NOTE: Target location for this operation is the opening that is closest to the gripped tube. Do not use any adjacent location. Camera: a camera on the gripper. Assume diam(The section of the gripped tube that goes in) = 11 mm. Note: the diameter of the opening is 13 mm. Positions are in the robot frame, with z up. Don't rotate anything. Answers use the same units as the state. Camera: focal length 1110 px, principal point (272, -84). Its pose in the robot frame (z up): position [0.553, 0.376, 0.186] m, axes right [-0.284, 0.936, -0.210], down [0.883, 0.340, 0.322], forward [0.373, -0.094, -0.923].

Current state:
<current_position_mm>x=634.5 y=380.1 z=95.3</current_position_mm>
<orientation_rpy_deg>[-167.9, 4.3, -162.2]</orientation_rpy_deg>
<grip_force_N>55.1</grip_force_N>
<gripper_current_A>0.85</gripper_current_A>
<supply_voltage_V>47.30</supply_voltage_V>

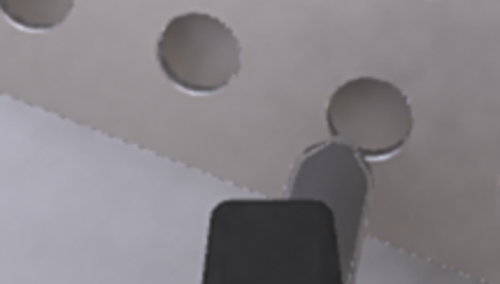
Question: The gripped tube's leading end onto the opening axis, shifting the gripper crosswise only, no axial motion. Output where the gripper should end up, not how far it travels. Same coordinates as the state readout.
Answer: x=635.9 y=383.1 z=95.4
